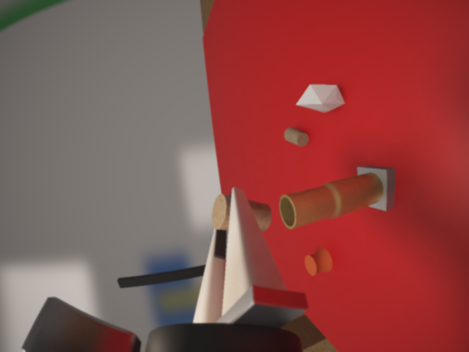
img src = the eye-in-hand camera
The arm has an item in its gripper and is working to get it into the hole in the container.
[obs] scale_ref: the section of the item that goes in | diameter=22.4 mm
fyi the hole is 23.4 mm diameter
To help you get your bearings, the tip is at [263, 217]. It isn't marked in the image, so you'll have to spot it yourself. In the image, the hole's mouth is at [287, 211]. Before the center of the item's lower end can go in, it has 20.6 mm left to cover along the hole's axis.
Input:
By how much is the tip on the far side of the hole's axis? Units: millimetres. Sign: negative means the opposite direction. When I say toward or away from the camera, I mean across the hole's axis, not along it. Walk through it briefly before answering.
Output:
Tip at [263, 217], hole at [287, 211]
Gap along the axis ≈ 20.6 mm
Pushed straight in, it lands at [288, 211]
Its miss has a component of 0.9 px nearer to the camera
Scale that way ≈ 0.56 px/mm
Offset = 0.9 / 0.56 = 1.6 mm
=> -1.6

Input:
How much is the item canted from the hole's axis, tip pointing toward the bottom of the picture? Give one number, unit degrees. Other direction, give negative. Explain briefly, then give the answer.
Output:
Tip at [263, 217]
30 mm back along its center line: [226, 212]
If it were straight, that would be at [224, 226]
The difference has a component of 12.3 px toward the top of the picture
At about 1.44 px/mm, that's 12.3 / 1.44 = 8.5 mm
Its back end leans asin(8.5 / 30) = 16° that way, so its tip points toward the bottom of the picture
=> 16

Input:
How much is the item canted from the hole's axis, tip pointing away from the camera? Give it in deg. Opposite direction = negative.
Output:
17
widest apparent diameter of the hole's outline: 30 px
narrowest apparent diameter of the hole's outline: 13 px
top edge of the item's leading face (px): [263, 204]
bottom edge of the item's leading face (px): [263, 230]
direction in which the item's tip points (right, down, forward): [0.89, 0.20, 0.42]
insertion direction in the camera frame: [0.96, -0.16, 0.24]
